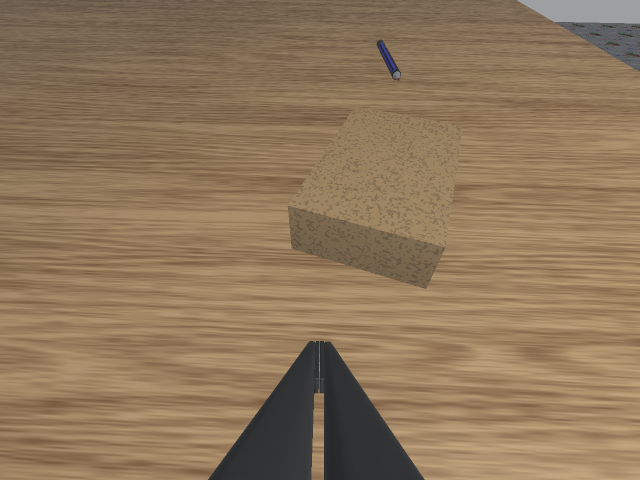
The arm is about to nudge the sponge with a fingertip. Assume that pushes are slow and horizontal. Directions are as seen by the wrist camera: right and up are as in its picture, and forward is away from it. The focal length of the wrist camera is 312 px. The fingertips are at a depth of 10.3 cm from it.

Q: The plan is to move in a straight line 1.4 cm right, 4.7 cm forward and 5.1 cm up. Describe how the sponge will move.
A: It slides, and turns clockwise by about 10° (seen from above).

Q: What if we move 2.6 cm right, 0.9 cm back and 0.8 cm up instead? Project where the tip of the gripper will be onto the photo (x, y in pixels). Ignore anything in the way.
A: [407, 328]

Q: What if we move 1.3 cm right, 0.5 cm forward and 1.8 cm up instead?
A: [358, 288]

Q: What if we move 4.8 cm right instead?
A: [464, 346]

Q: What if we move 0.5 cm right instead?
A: [335, 346]
